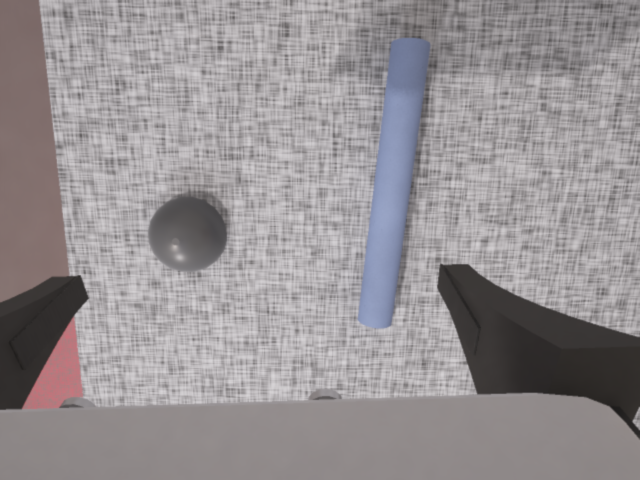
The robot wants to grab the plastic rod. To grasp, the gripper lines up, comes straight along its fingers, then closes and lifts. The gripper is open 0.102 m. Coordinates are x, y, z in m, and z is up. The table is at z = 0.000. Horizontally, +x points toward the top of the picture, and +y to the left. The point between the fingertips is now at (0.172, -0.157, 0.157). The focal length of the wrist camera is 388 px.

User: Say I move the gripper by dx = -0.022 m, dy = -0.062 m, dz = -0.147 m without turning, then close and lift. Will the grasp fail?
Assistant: No.

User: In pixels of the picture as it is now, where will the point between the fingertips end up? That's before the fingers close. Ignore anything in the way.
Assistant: (385, 247)

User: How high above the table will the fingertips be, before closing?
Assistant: 0.010 m

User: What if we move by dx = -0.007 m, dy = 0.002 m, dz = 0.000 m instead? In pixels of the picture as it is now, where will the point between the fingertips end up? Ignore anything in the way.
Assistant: (257, 304)

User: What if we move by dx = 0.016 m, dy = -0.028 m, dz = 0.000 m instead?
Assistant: (359, 227)

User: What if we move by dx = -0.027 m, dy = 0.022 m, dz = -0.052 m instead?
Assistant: (228, 306)

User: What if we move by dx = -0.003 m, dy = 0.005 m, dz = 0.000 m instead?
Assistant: (243, 289)

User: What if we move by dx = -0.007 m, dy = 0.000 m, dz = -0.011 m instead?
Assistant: (267, 292)

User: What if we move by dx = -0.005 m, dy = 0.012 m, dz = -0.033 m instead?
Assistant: (242, 267)

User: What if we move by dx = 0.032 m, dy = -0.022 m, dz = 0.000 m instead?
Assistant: (339, 168)
